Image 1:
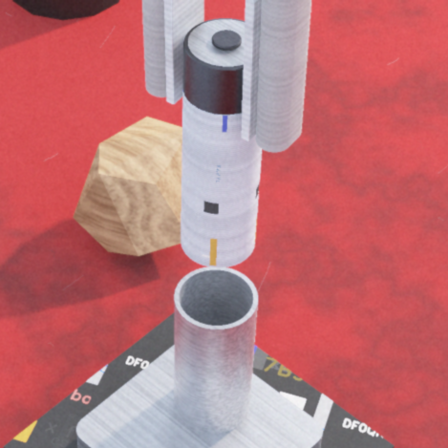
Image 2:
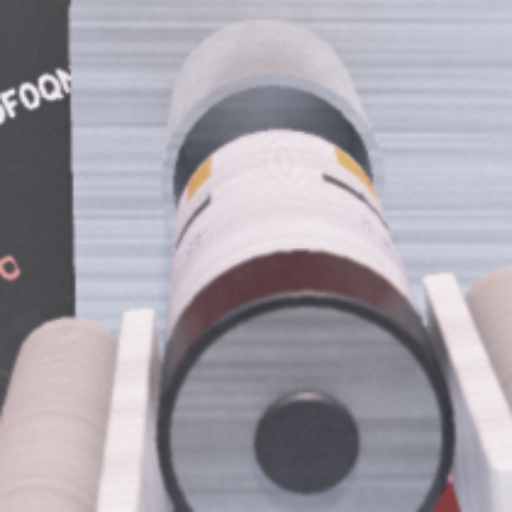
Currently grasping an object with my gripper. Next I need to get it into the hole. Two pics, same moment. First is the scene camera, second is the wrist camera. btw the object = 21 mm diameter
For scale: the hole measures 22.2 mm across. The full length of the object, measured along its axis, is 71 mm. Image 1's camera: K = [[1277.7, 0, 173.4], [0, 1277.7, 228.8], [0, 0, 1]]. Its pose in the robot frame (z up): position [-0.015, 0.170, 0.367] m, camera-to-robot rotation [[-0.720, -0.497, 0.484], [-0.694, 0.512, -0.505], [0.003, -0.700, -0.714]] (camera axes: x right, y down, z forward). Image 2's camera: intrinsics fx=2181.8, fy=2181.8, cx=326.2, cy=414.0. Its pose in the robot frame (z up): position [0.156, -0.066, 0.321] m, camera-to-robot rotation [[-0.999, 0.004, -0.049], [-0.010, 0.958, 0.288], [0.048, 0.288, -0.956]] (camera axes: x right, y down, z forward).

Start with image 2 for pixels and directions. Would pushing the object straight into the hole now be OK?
Yes. It's lined up and straight, so push it straight in.
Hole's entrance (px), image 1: [216, 297]
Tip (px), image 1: [217, 241]
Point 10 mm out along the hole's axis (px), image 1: [217, 274]
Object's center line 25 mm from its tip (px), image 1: [220, 177]
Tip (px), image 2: [279, 233]
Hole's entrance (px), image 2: [273, 185]
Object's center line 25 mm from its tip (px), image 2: [287, 291]
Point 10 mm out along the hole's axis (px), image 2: [275, 203]
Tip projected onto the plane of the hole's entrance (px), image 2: [273, 188]
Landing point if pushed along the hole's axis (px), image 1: [215, 297]
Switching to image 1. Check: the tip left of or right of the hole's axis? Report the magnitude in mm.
0.2 mm left
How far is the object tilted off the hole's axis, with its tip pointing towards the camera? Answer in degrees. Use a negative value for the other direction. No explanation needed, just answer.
0
